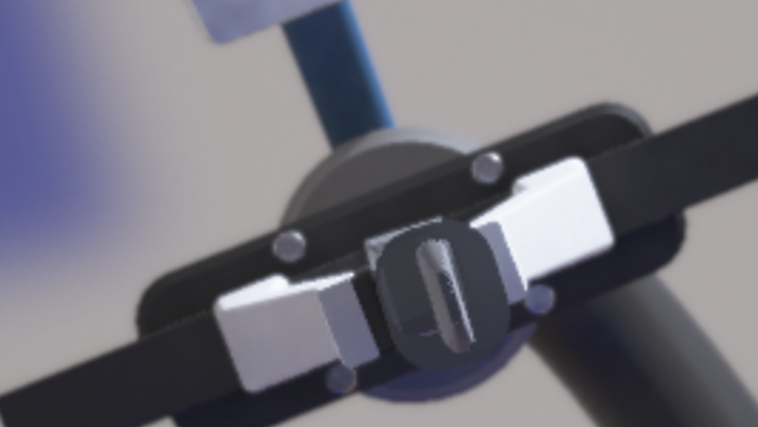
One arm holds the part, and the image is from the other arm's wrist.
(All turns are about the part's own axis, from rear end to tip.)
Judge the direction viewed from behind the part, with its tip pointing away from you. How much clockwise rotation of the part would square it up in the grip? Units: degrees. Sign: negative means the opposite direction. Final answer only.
4
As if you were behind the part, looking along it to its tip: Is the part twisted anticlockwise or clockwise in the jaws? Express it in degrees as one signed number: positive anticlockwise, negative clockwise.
4
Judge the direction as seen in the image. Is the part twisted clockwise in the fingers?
Yes
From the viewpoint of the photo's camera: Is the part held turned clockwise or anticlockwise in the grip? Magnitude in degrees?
4° clockwise
